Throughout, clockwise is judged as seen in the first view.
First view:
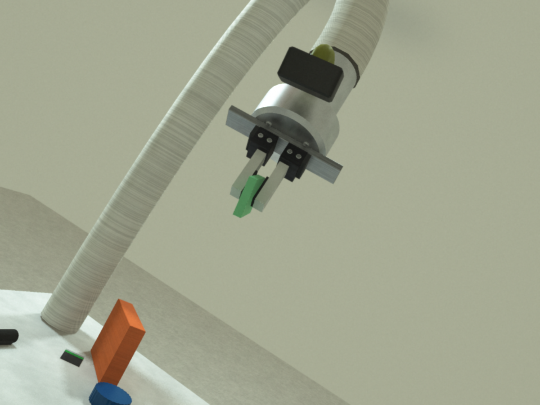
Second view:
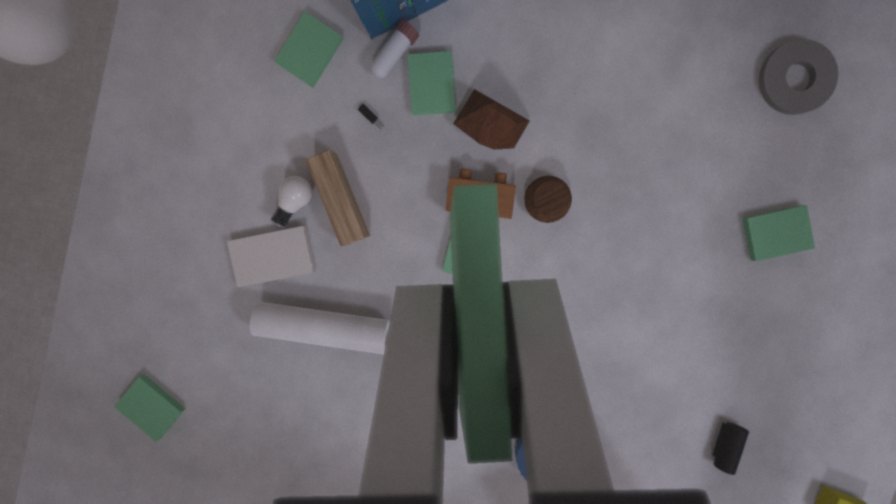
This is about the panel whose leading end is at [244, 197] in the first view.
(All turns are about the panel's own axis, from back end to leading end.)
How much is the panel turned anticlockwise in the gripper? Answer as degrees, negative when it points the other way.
+5
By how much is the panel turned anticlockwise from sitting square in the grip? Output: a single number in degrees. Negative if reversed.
+5
